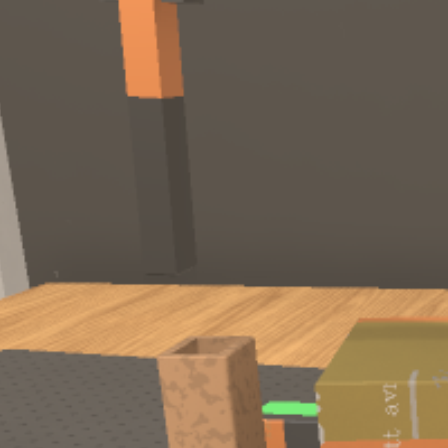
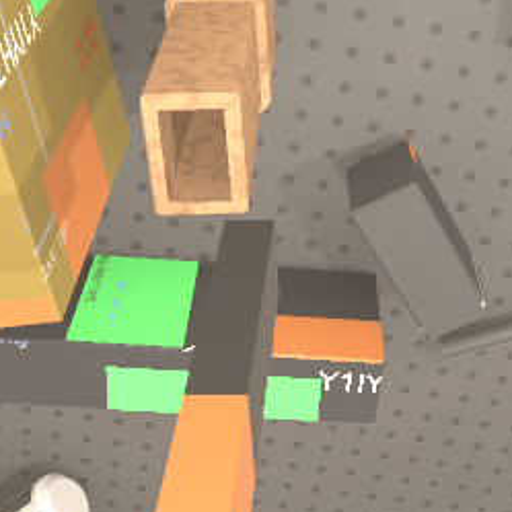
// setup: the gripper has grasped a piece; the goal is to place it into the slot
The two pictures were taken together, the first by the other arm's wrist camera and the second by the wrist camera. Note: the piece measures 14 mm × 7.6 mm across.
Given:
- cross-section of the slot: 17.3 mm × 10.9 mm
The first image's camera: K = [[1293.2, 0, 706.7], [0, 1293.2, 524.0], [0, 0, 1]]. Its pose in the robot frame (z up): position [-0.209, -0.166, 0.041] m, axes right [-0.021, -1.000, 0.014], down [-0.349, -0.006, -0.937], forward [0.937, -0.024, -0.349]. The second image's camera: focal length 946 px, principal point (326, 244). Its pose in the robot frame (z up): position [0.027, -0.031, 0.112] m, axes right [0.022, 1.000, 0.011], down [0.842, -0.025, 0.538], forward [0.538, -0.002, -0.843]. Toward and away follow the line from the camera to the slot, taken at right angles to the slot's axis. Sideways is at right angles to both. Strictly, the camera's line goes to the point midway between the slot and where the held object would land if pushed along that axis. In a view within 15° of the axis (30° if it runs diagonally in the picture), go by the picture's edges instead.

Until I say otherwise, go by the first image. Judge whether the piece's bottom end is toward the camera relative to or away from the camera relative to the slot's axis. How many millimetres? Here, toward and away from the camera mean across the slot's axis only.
Away, 12 mm
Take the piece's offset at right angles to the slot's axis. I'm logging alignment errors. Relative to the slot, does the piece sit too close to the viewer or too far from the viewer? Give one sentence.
It sits too far from the viewer.
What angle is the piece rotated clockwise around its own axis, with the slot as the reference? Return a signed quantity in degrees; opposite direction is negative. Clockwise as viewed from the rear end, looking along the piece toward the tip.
0.0
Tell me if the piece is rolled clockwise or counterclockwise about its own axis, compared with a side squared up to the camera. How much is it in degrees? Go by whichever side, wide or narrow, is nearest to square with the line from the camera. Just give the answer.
Clockwise, 20.7°
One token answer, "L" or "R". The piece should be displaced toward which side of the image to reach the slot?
R
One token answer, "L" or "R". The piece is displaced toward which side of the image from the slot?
L
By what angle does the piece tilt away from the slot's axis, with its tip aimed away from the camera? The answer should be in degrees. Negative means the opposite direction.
0.9
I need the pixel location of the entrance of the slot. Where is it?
(207, 345)
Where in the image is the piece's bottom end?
(171, 271)
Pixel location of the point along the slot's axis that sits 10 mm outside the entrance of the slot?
(202, 304)
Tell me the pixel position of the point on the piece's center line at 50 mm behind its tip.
(152, 51)
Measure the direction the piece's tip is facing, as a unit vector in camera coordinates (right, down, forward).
[-0.06, 0.94, 0.35]
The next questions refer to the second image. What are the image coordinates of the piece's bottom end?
(252, 256)
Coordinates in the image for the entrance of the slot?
(195, 157)
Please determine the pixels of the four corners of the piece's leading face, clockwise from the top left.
(229, 221), (271, 221), (275, 289), (235, 289)
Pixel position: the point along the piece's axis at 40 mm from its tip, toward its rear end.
(220, 436)
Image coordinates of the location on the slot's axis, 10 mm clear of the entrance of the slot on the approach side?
(188, 186)
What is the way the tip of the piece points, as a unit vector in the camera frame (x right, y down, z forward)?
[0.03, -0.54, 0.84]
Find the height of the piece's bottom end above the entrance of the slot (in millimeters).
16 mm
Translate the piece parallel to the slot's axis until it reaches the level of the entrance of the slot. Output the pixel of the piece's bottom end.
(257, 205)
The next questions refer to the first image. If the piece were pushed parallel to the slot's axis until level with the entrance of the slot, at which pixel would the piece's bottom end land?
(180, 336)
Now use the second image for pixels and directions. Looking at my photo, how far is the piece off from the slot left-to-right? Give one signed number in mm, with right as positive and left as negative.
+12 mm
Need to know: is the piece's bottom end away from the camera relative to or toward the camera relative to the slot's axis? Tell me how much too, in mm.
Away, 7 mm
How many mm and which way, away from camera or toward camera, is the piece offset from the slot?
7 mm away from the camera.
